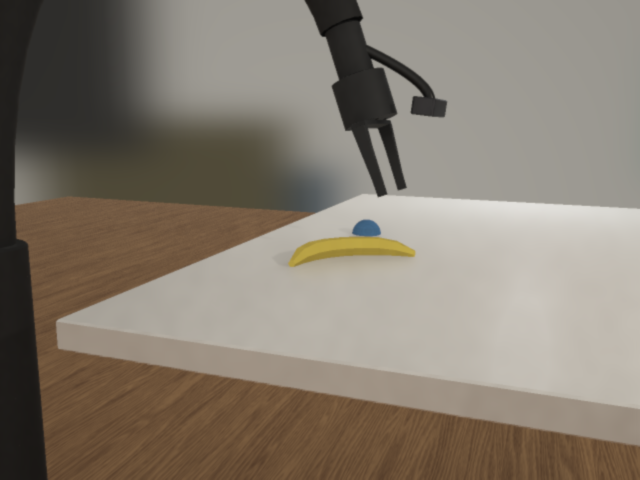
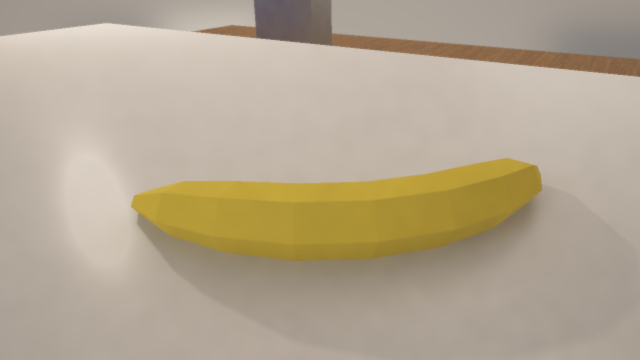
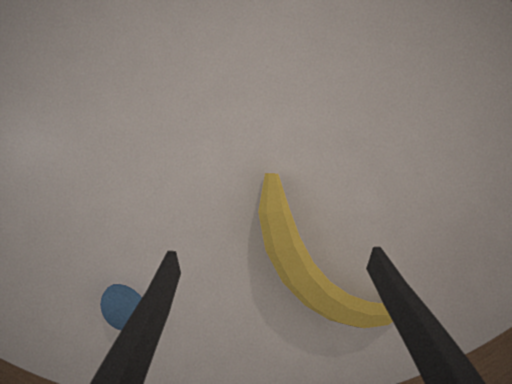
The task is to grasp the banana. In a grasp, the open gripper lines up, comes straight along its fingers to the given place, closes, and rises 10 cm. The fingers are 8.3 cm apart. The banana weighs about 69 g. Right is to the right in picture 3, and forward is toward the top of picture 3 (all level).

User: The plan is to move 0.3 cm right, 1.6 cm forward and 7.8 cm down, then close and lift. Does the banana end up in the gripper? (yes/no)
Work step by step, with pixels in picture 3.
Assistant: Open fingertips: (212, 200) and (328, 199)
Their height above the table: 0.7 cm
Way in: clear.
The fingers overlap it by 1.6 cm from their tips.
Width at the pads: 2.1 cm
Once gripped, the pads press on it about 15° from head-on.
Weight: about 69 g
Center of mass: (326, 284)
The pads can hold that.
Answer: yes
